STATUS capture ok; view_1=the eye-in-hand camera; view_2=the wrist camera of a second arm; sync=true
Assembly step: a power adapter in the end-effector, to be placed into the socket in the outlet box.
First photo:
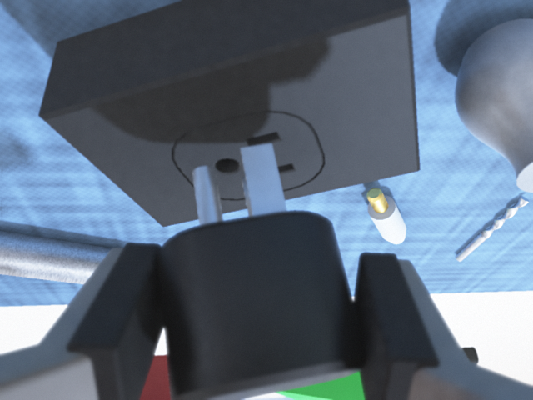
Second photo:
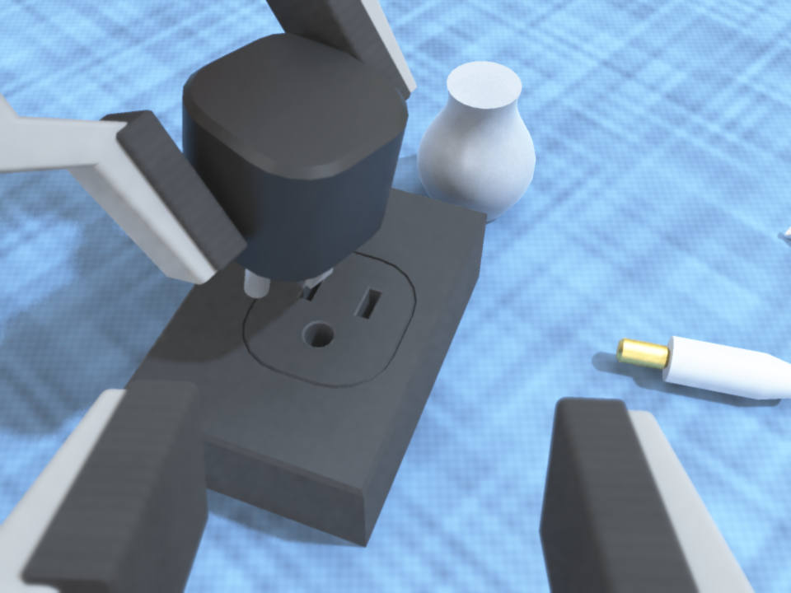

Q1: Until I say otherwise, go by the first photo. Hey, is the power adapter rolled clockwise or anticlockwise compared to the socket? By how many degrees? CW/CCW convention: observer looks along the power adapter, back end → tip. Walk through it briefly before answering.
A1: Across its tip, its midline runs from (192, 171) to (269, 159)
Matched to the socket, that would run from (195, 176) to (268, 153)
So it's rolled about 18° clockwise
Answer: 18° clockwise
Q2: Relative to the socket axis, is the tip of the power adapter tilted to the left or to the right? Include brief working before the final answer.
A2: Tip at (231, 165)
30 mm back along its center line: (256, 306)
If it were straight, that would be at (235, 304)
The difference has a component of 21.1 px to the right
At about 5.58 px/mm, that's 21.1 / 5.58 = 3.8 mm
Its back end leans asin(3.8 / 30) = 7° that way, so its tip points to the left
Answer: Left
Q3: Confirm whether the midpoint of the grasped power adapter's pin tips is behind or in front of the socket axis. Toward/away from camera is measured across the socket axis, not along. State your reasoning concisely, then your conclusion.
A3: The first photo: tip at (231, 165), socket at (250, 161)
The second photo: tip at (277, 274), socket at (330, 312)
Let g be the gap along the axis, d the offset away from the first photo's camera, and s the offset to the right in the first photo
s ≈ -4.2 mm
In the first photo it looks 0.7 mm out along the axis: 0.81 g + 0.59 d + 0.01 s = 0.7
In the second photo it looks 8.3 mm out along the axis: 0.61 g - 0.57 d + 0.55 s = 8.3
Solving: g = 8.1 mm, d = -9.9 mm
Answer: In front
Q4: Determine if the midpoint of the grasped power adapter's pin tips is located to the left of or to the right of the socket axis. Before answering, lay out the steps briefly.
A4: Tip at (231, 165), socket at (250, 161)
Gap along the axis ≈ 8.1 mm
Pushed straight in, it lands at (230, 135)
Its miss has a component of 18.4 px to the left
Scale that way ≈ 4.39 px/mm
Offset = 18.4 / 4.39 = 4.2 mm
Answer: Left
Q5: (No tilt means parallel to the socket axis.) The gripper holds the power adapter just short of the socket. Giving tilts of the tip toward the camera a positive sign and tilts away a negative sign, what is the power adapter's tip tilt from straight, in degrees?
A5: +7°
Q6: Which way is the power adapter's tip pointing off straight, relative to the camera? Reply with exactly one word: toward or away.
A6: toward
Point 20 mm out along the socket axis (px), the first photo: (254, 236)
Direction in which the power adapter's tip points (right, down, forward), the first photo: [-0.19, -0.89, 0.41]
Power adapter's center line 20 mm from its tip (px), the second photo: (286, 203)
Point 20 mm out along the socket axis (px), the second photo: (325, 246)
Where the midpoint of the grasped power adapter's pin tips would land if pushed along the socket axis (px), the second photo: (281, 300)
